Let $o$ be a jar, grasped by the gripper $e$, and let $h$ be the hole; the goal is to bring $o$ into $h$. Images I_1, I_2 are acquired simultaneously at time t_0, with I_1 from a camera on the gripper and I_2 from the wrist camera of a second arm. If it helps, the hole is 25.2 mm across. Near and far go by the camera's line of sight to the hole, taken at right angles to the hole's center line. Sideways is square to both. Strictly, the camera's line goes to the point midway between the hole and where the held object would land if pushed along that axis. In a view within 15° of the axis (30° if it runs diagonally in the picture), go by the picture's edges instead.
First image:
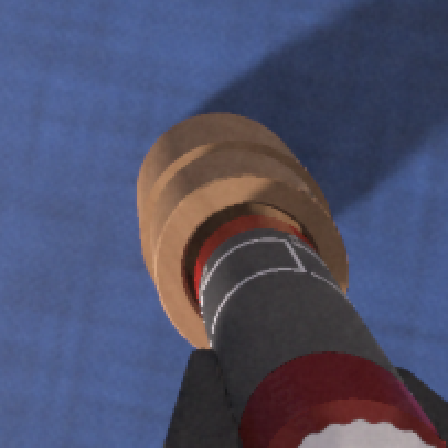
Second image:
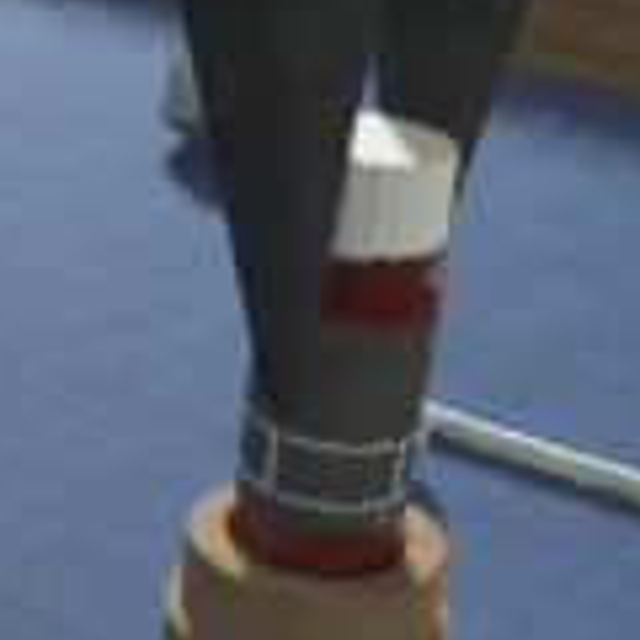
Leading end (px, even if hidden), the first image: (255, 272)
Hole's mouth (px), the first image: (251, 271)
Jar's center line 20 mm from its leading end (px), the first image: (290, 352)
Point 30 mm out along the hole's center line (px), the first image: (309, 410)
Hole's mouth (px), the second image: (318, 532)
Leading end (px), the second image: (315, 531)
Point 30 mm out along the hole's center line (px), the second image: (341, 332)
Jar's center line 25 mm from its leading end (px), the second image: (339, 367)
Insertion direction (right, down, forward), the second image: [-0.05, 0.83, 0.56]
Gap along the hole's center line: 0.4 mm
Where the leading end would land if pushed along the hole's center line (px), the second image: (315, 534)
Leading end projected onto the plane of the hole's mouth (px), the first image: (255, 271)

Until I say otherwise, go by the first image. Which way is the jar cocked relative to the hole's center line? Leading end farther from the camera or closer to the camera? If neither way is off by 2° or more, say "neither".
neither

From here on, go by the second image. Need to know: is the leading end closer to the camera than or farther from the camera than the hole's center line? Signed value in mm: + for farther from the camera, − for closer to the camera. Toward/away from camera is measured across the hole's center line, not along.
-0.6
